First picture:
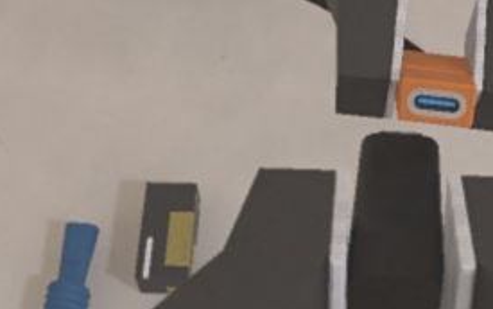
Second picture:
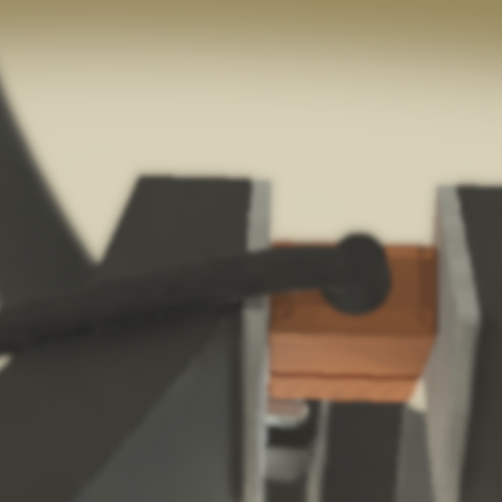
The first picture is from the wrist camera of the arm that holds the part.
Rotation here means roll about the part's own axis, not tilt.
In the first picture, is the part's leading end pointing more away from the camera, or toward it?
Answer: Away
